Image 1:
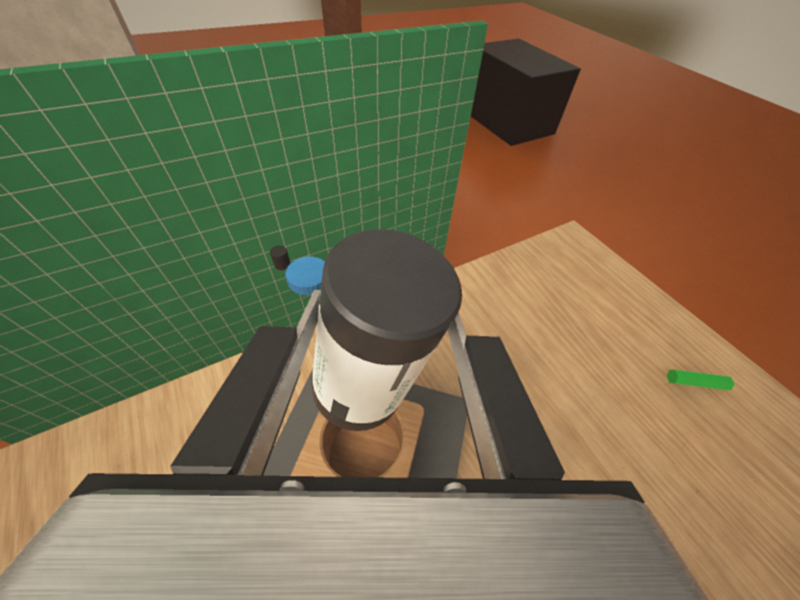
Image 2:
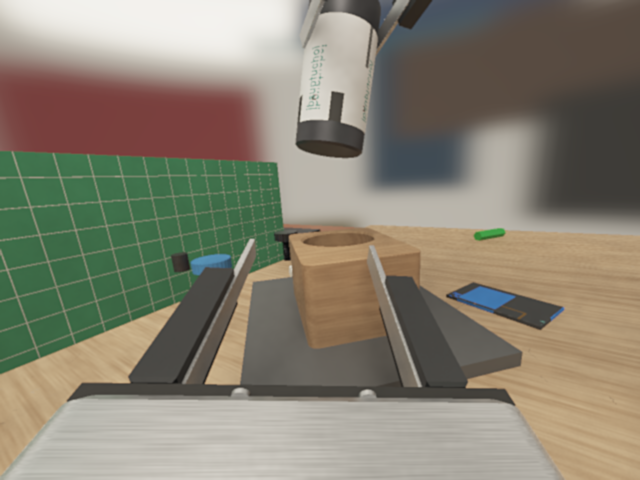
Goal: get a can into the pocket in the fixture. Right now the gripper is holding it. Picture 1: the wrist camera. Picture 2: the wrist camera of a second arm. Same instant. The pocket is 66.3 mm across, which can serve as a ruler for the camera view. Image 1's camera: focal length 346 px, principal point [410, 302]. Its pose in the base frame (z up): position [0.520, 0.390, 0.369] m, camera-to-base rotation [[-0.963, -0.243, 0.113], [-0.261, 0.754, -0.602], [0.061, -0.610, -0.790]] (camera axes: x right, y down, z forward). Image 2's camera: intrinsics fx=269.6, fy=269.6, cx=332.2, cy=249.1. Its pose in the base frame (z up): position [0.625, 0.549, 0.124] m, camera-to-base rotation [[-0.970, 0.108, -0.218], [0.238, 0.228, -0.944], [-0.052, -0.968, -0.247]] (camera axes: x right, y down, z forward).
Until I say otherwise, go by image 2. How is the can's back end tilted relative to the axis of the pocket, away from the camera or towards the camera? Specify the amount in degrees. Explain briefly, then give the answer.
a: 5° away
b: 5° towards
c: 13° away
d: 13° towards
If it were straight, the can would be seen about 96° from end-on
It's seen about 101° from end-on
Its back end leans 101 - 96 = 5° away from the camera, so its leading end points towards the camera
Final answer: a
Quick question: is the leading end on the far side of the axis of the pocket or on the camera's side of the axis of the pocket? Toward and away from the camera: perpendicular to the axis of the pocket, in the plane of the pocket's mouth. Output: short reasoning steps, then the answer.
Image 2: leading end at [328, 151], pocket at [338, 237]
Image 1: leading end at [358, 386], pocket at [362, 436]
Let g be the gap along the axis, d the offset away from image 2's camera, and s the offset to the right in image 2
s ≈ -5.0 mm
In image 2 it looks 77.1 mm out along the axis: 0.98 g + 0.2 d = 77.1
In image 1 it looks 2.0 mm across the axis (right is positive): 0.68 d + 0.74 s = 2.0
Solving: g = 77.0 mm, d = 8.4 mm
Final answer: Far side
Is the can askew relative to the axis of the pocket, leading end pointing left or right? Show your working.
Leading end at [328, 151]
50 mm back along its center line: [335, 91]
If it were straight, that would be at [325, 88]
The difference has a component of 10.2 px right
At about 1.17 px/mm, that's 10.2 / 1.17 = 8.7 mm
Its back end leans asin(8.7 / 50) = 10° that way, so its leading end points left
Final answer: Left
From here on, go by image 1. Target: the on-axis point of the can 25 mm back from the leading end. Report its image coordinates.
[363, 369]
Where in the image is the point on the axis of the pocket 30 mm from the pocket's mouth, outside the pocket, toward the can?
[360, 424]
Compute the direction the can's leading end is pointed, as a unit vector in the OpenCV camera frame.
[-0.26, 0.59, 0.77]
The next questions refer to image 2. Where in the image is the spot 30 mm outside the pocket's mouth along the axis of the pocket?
[336, 205]
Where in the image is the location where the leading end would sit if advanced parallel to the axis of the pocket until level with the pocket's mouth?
[333, 236]
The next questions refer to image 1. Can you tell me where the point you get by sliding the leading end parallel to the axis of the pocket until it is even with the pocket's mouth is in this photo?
[363, 424]
